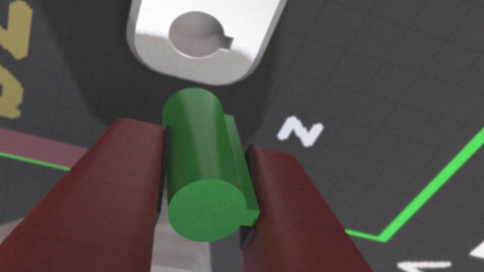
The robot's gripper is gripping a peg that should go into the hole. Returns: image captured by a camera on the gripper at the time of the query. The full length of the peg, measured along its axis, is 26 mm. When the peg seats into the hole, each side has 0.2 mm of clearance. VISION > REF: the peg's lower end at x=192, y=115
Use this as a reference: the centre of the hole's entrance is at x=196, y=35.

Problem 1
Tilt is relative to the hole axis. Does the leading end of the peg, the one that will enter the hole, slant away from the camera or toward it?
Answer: away

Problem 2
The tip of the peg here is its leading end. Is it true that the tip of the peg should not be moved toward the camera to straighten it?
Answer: No

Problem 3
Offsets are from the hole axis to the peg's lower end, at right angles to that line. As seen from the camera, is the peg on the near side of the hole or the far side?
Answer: far

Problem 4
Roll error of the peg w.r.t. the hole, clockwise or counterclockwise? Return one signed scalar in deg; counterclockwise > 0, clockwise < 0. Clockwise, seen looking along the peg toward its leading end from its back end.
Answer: 0

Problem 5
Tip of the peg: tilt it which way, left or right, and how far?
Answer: 6° to the right

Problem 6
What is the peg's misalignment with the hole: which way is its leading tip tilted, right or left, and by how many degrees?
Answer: Left, 6 degrees
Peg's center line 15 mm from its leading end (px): x=200, y=164
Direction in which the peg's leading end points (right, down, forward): [-0.13, -0.51, 0.85]
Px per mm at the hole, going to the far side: 4.4
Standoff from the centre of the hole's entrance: 21 mm
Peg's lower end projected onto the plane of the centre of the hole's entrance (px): x=198, y=42
